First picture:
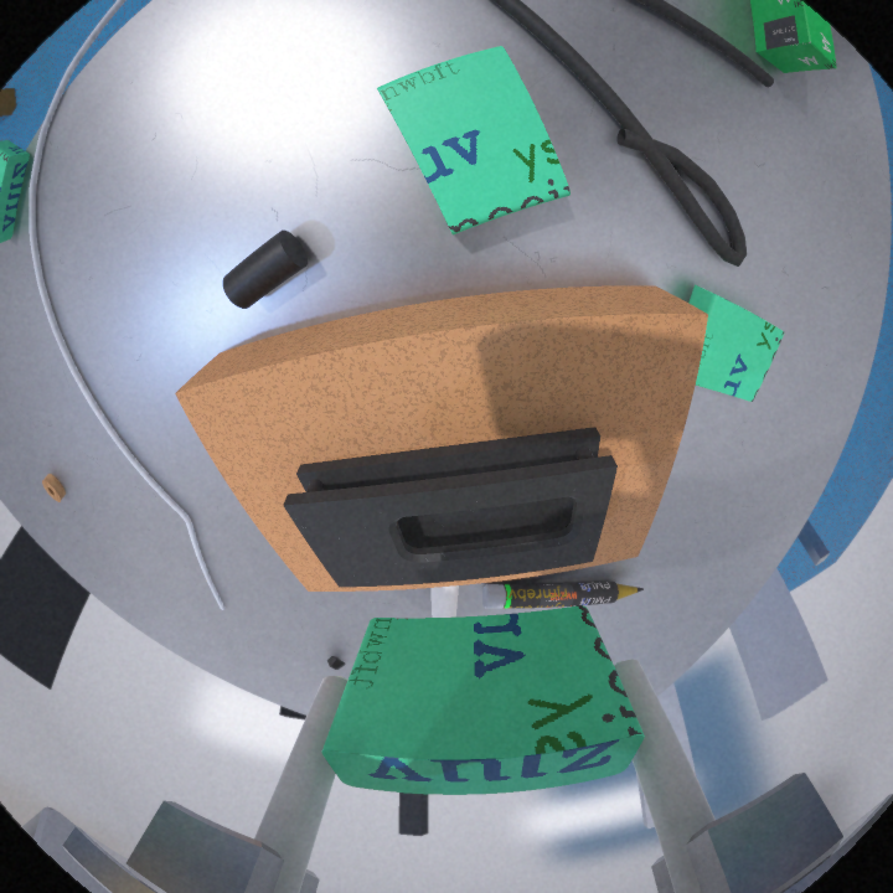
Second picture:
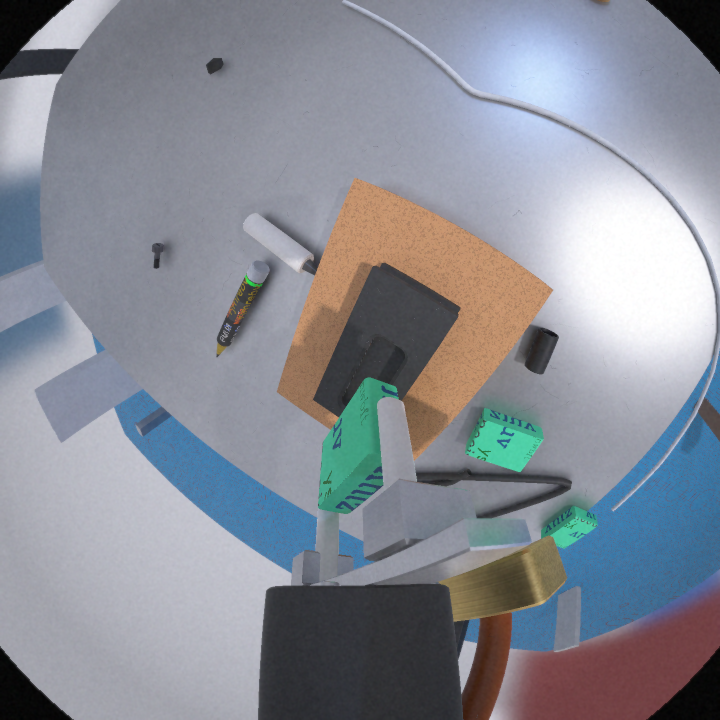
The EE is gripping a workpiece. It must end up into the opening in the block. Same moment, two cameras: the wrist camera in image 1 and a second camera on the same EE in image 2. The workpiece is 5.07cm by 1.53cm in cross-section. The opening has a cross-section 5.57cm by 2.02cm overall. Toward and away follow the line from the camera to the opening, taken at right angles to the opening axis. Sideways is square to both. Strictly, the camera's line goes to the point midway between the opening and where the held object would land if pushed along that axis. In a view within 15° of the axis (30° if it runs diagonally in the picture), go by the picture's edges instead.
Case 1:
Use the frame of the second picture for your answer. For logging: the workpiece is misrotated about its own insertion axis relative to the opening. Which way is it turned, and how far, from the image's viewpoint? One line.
clockwise 3.3 degrees
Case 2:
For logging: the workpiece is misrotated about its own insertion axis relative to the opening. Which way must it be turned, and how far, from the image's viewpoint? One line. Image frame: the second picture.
counterclockwise 3.3 degrees
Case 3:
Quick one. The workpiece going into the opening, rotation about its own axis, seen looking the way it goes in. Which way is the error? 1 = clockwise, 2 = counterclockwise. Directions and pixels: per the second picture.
1
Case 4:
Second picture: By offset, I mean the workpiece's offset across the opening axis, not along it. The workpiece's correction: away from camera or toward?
Away from the camera.
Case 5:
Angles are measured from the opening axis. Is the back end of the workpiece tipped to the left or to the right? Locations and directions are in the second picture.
right
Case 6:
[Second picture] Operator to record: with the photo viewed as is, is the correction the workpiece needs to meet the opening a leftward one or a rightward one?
Leftward
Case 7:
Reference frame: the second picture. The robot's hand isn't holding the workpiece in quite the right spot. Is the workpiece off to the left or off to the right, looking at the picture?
It's off to the right.
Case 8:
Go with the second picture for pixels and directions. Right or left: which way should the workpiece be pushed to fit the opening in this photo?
It should be pushed to the left.
